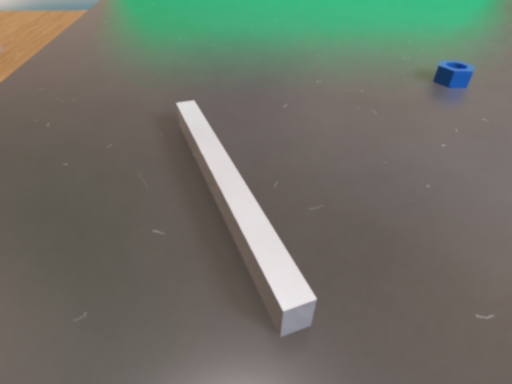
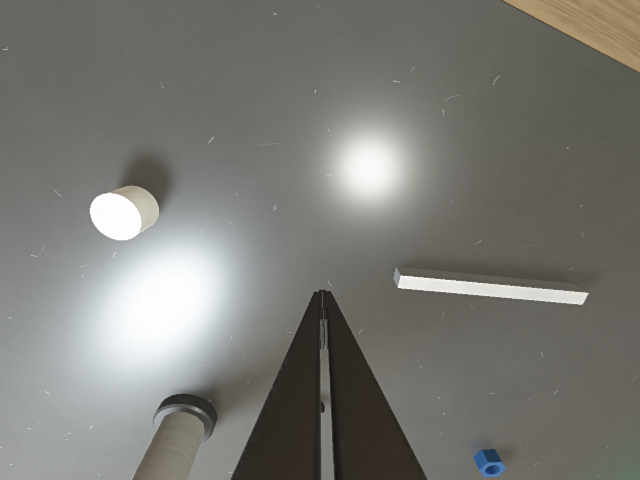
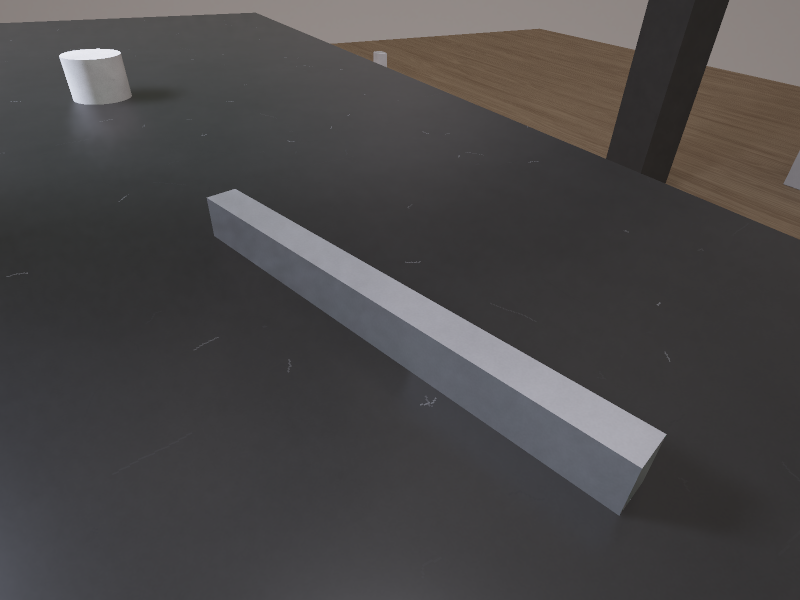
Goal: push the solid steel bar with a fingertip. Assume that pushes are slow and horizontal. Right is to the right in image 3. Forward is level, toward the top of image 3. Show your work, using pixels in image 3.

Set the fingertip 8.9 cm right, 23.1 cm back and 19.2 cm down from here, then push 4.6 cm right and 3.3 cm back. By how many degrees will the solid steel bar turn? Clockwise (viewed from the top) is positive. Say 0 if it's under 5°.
Center of mass: (371, 304)
Path: (353, 325) to (487, 390)
Looking along the push, its line passes 1.8 cm right of the center of mass.
The fingertip meets that side 81° from head-on, so it slides along it, and the force ends up near the center of mass.
Answer: 0
